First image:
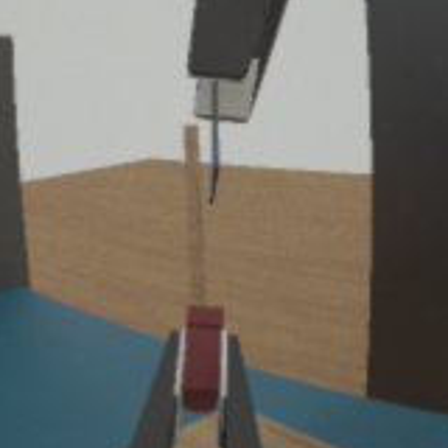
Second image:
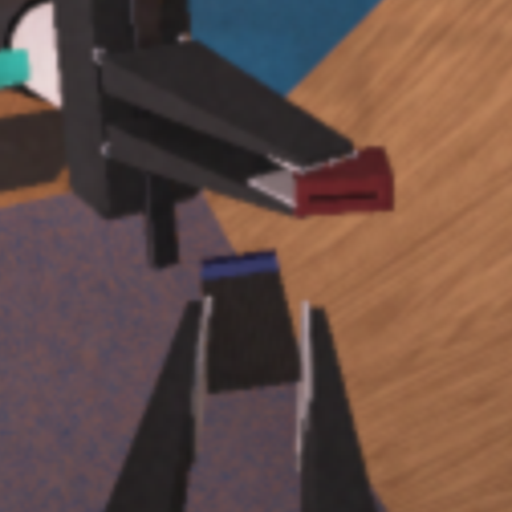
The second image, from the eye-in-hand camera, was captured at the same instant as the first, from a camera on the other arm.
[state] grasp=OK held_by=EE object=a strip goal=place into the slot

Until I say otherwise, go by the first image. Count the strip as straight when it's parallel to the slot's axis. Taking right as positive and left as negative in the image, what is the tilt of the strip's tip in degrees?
2°
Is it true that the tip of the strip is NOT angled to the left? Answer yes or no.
yes
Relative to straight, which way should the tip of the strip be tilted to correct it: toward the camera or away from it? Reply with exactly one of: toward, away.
away
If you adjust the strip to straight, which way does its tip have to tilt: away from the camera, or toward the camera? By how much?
Away from the camera, 6 degrees
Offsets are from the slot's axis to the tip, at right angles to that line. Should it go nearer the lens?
No
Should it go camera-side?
No.
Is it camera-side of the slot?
Yes.
